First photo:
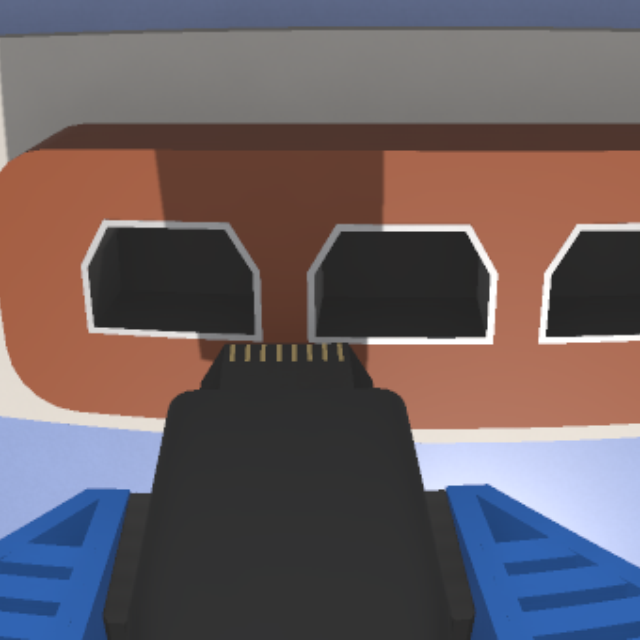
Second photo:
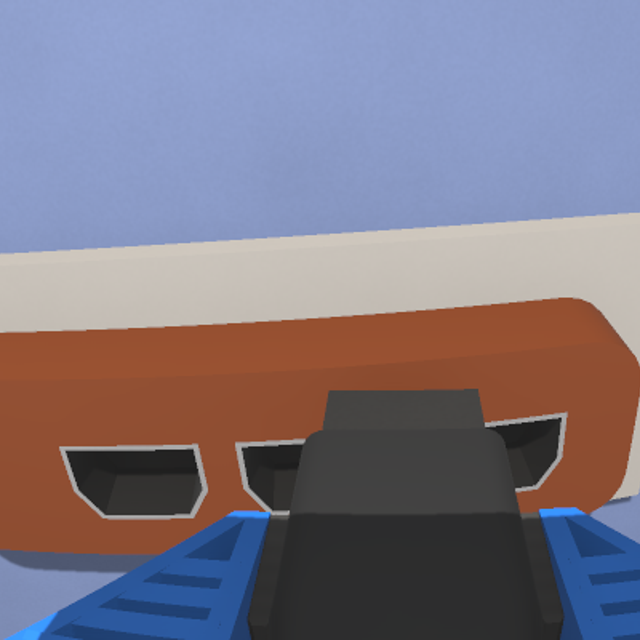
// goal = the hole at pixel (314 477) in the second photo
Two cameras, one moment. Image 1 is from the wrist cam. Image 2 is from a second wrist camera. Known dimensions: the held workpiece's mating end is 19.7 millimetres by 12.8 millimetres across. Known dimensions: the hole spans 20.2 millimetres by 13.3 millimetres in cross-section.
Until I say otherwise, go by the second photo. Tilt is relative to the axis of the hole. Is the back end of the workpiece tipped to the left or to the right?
left
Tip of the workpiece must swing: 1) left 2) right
1
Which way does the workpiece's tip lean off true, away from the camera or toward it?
Away
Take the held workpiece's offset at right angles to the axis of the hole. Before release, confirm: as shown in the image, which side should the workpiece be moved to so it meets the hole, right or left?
Left
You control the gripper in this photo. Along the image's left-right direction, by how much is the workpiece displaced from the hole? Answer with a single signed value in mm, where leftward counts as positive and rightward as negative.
-13.4 mm
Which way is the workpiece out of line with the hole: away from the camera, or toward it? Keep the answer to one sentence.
It is out of line toward the camera.
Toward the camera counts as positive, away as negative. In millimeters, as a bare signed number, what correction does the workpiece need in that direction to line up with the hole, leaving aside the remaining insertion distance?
-11.0
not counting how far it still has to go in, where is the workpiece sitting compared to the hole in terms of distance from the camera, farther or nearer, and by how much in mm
nearer, 11.0 mm
